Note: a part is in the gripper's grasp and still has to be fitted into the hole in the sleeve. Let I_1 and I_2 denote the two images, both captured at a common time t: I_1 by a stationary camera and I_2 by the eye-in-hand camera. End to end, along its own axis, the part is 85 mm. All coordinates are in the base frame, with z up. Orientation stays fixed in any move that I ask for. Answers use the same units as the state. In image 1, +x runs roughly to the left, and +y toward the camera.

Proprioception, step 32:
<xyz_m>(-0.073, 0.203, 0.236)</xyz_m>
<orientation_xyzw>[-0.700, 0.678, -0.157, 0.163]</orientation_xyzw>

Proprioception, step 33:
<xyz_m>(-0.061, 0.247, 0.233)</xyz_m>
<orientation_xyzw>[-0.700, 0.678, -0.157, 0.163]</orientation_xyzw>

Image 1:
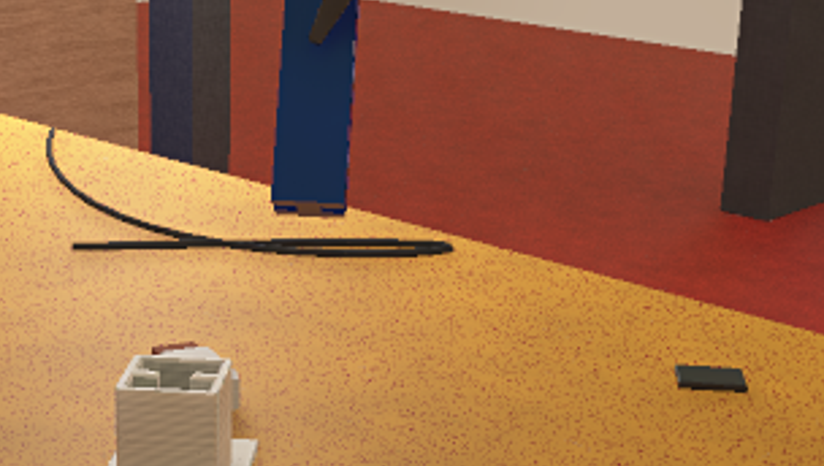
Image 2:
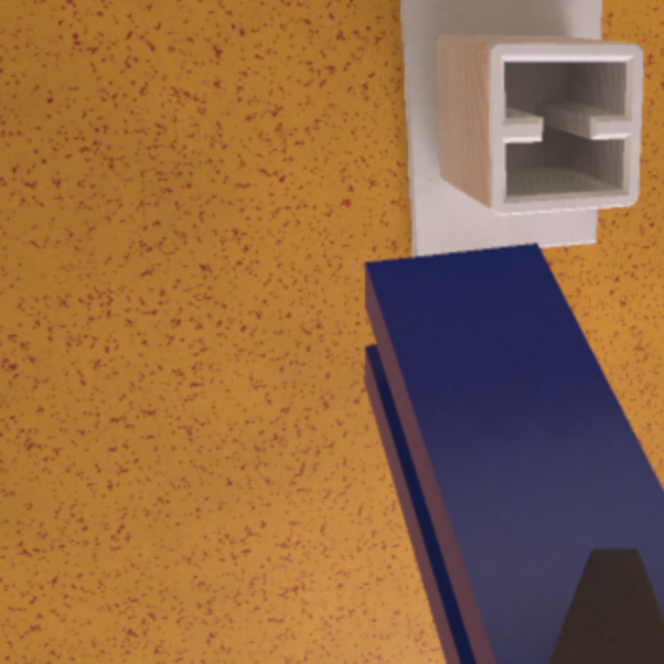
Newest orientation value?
[-0.700, 0.678, -0.157, 0.163]
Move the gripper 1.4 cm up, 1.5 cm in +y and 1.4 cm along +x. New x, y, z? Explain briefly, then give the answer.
Now at (-0.061, 0.247, 0.233)
Move by (0.014, 0.015, 0.014)
x: -0.061 + 0.014 = -0.047
y: 0.247 + 0.015 = 0.262
z: 0.233 + 0.014 = 0.247
Answer: (-0.047, 0.262, 0.247)
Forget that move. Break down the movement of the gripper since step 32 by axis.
(0.012, 0.044, -0.003)
